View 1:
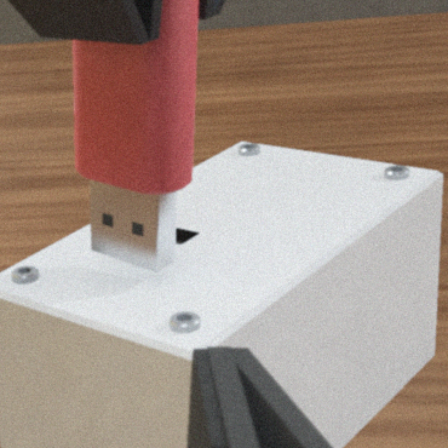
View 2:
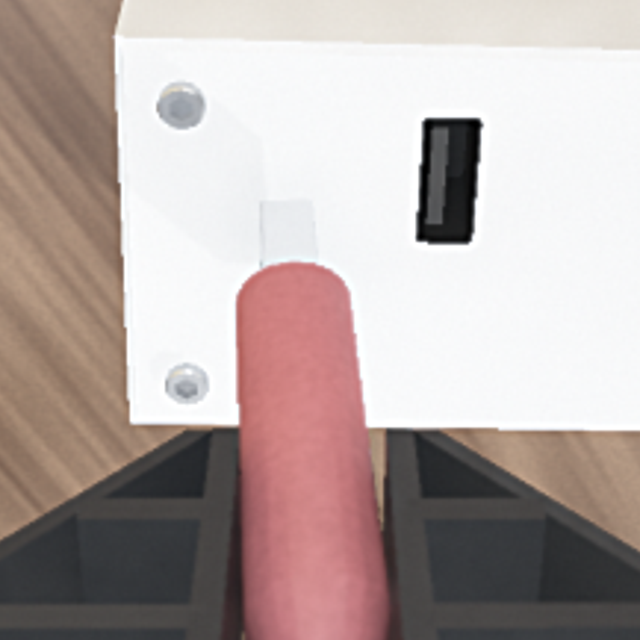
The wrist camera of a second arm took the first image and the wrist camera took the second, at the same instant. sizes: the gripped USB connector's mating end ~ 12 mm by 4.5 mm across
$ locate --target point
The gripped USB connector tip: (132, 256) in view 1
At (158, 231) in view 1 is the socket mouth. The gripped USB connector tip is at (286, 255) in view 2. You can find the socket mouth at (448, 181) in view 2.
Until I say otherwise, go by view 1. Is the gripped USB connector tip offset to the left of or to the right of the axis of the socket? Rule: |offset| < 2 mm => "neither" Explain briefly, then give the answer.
Tip at (132, 256), socket at (158, 231)
Gap along the axis ≈ 2.7 mm
Pushed straight in, it lands at (133, 273)
Its miss has a component of 28.2 px to the left
Scale that way ≈ 6.7 px/mm
Offset = 28.2 / 6.7 = 4.2 mm
=> left
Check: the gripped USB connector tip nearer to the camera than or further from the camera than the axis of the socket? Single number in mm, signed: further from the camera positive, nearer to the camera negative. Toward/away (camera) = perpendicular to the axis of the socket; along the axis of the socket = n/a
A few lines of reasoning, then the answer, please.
View 1: tip at (132, 256), socket at (158, 231)
View 2: tip at (286, 255), socket at (448, 181)
Let g be the gap along the axis, d the offset away from view 1's camera, and s the offset to the right in view 1
s ≈ -4.2 mm
In view 1 it looks -3.3 mm out along the axis: 0.92 g + 0.4 d + 0.01 s = -3.3
In view 2 it looks -14.7 mm across the axis (right is positive): 0.87 d + 0.5 s = -14.7
Solving: g = 2.8 mm, d = -14.5 mm
=> -14.5
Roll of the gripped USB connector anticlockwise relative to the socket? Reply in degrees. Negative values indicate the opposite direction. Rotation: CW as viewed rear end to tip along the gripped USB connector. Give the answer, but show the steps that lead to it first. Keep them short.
Across its tip, its midline runs from (99, 246) to (166, 267)
Matched to the socket, that would run from (100, 246) to (166, 268)
So it's rolled about 1° anticlockwise
=> 1
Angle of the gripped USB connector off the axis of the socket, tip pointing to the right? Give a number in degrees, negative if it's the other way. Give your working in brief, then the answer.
Tip at (132, 256)
20 mm back along its center line: (133, 120)
If it were straight, that would be at (119, 121)
The difference has a component of 13.9 px to the right
At about 7.49 px/mm, that's 13.9 / 7.49 = 1.9 mm
Its rear end leans asin(1.9 / 20) = 5° that way, so its tip points to the left
=> -5
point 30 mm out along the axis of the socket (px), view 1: (142, 39)
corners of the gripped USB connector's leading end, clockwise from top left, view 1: (89, 251), (109, 241), (175, 262), (156, 273)
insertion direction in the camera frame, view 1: [0.11, 0.90, 0.43]
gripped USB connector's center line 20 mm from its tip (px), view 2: (298, 411)
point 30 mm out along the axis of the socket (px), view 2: (476, 394)
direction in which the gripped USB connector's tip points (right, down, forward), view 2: [-0.08, -0.56, 0.82]
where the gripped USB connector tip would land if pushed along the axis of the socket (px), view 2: (286, 239)
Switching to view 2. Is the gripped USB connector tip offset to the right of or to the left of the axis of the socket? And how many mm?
14.2 mm left
